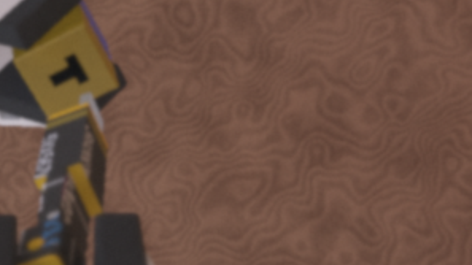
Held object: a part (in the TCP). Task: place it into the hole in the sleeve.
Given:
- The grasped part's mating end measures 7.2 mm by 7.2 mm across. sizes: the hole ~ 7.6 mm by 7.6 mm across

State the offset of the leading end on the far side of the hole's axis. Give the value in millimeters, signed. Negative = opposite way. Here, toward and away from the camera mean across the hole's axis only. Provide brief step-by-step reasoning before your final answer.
Leading end at (81, 112), hole at (66, 74)
Gap along the axis ≈ 11.6 mm
Pushed straight in, it lands at (75, 86)
Its miss has a component of 13.5 px further from the camera
Scale that way ≈ 4.04 px/mm
Offset = 13.5 / 4.04 = 3.3 mm
Answer: 3.3

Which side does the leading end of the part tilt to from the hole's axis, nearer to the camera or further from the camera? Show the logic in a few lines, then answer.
Leading end at (81, 112)
50 mm back along its center line: (63, 229)
If it were straight, that would be at (110, 259)
The difference has a component of 34.8 px nearer to the camera
At about 4.78 px/mm, that's 34.8 / 4.78 = 7.3 mm
Its back end leans asin(7.3 / 50) = 8° that way, so its leading end points further from the camera
Answer: further
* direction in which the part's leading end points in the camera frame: [0.10, -0.45, 0.89]
